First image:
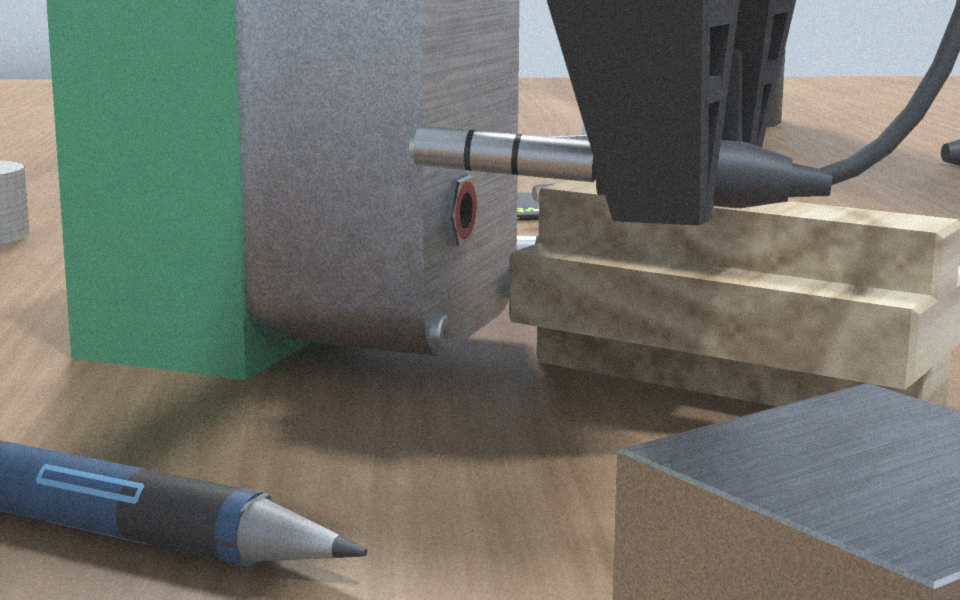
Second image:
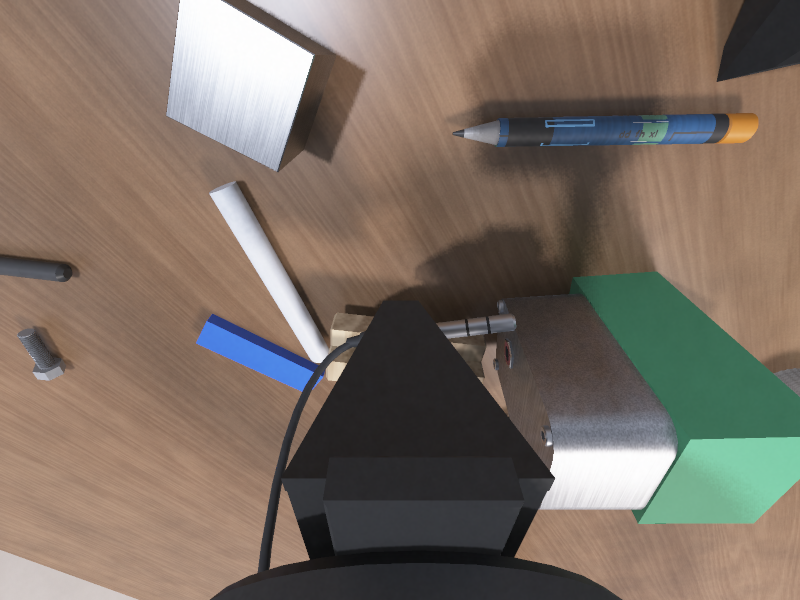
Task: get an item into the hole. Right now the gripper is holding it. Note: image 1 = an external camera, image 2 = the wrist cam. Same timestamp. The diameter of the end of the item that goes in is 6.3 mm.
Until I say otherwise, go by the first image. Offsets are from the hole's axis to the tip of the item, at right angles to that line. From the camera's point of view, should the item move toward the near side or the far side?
Toward the far side.
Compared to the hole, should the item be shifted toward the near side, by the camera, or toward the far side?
Toward the far side, 34.3 mm.
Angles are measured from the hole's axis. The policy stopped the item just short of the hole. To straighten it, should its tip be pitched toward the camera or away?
Its tip should be pitched away from the camera.
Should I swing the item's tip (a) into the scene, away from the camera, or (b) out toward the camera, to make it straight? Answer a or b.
a
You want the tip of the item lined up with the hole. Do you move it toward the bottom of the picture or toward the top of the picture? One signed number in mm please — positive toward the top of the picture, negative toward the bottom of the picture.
-10.4
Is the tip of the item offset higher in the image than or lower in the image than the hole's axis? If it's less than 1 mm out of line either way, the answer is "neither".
Higher
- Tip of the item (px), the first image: (412, 144)
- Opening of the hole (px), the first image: (466, 210)
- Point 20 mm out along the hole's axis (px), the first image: (571, 218)
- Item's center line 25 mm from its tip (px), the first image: (569, 159)
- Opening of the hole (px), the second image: (507, 353)
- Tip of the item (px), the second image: (515, 321)
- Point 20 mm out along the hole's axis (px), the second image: (462, 355)
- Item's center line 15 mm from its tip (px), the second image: (472, 326)
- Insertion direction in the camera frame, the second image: [0.99, -0.07, -0.10]
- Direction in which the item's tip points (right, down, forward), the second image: [0.96, -0.15, -0.22]
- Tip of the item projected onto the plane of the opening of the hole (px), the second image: (523, 321)
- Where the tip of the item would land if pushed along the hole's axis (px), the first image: (395, 143)
